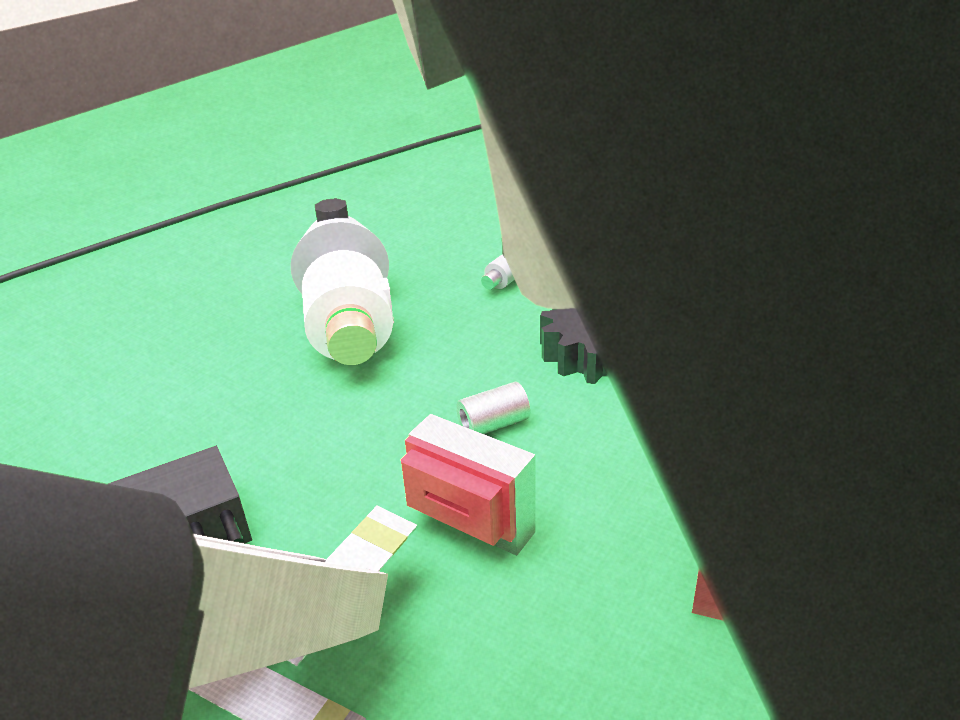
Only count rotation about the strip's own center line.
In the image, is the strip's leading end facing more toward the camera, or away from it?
Away
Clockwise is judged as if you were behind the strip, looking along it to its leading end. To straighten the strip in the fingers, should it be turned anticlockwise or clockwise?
Anticlockwise
